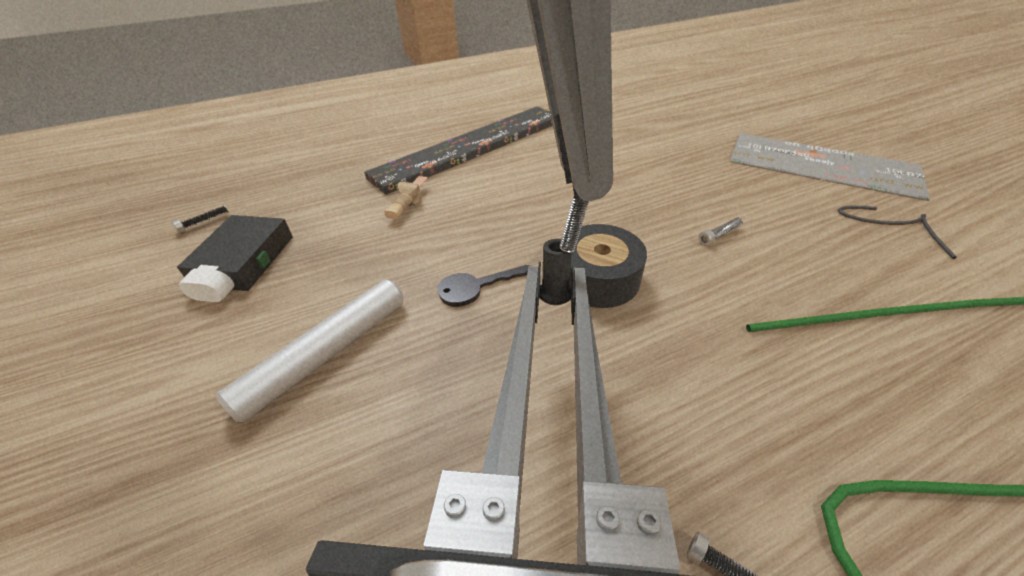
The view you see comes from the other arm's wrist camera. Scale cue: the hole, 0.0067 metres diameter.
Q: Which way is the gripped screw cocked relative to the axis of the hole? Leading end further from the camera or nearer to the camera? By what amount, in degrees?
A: Nearer, 8.0°
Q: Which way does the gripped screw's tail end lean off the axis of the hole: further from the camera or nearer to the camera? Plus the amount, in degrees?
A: Further, 8.0°
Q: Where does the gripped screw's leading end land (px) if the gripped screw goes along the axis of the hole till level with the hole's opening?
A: [566, 250]
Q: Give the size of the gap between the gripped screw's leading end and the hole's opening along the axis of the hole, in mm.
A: 0.8 mm
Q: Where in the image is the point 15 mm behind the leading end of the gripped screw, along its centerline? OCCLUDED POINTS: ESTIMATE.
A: [577, 212]
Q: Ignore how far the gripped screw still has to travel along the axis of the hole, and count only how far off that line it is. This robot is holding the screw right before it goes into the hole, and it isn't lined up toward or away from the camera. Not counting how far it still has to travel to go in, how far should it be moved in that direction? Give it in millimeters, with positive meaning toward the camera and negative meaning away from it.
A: -2.6 mm
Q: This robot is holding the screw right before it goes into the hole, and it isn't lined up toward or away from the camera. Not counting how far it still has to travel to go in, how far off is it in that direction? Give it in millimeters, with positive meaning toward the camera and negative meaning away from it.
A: +2.6 mm
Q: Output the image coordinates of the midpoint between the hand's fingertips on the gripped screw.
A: [587, 185]
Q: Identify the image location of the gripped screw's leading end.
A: [567, 248]
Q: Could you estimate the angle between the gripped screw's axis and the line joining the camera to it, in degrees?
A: 65.0°
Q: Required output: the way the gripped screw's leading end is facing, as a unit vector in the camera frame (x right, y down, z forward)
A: [-0.18, 0.83, 0.52]
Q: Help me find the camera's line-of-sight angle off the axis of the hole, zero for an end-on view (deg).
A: 56.7°
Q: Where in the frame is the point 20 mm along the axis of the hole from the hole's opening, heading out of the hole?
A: [560, 199]
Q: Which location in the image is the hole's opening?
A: [557, 246]
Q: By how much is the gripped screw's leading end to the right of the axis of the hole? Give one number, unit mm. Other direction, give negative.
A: 3.6
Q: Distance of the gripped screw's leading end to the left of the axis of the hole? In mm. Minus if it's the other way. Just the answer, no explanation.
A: -3.6
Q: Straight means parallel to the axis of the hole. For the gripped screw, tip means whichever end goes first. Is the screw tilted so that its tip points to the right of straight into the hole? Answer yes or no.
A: no
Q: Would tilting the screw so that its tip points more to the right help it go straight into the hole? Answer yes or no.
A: yes
